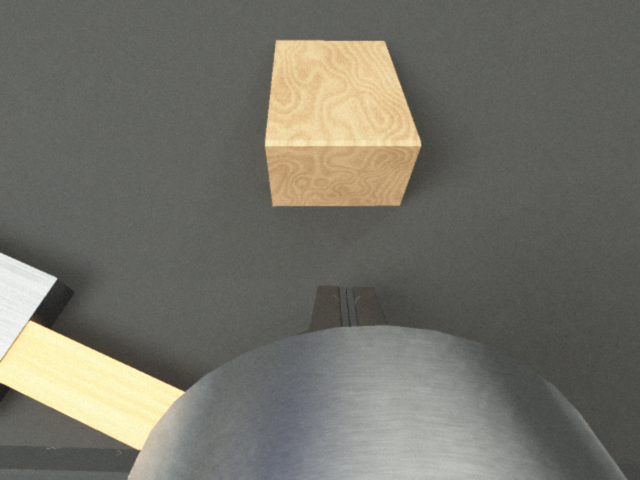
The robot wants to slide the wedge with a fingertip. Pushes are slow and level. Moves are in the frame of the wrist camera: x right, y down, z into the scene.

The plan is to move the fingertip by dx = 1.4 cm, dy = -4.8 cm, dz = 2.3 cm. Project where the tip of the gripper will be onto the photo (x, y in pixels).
[382, 158]

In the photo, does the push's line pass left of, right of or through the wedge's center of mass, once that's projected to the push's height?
Right of it

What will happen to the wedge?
It slides, and turns counterclockwise by about 10° (seen from above).
